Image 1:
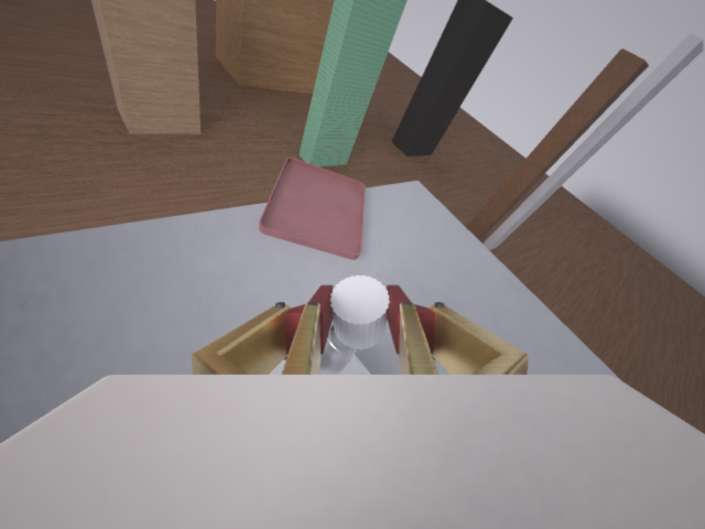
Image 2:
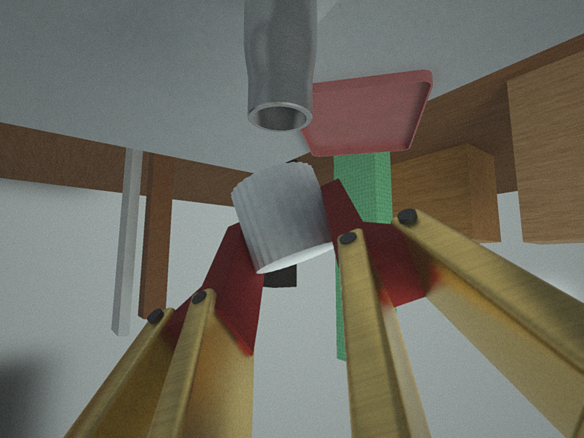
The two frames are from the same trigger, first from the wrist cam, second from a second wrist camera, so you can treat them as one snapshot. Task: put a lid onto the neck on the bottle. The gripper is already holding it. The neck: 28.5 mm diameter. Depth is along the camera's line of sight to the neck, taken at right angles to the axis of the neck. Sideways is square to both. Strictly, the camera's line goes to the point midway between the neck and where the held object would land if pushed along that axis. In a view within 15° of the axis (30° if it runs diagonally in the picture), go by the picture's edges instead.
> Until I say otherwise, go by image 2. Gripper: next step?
Swing the lid's tail end 20° to the left and 7° further from the camera, pivoting on its leading end. Move the lid 3 mm to the right and 8 mm further from the camera. Then guide it straight on.
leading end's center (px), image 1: [359, 325]
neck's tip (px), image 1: [345, 334]
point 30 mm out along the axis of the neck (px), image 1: [359, 314]
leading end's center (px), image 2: [272, 184]
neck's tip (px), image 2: [280, 119]
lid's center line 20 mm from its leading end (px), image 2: [289, 230]
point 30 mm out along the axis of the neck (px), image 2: [279, 186]
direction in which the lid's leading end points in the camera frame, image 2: [-0.34, -0.91, 0.23]
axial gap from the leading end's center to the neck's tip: 31 mm
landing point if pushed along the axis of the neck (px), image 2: [273, 110]
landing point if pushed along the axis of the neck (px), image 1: [344, 345]
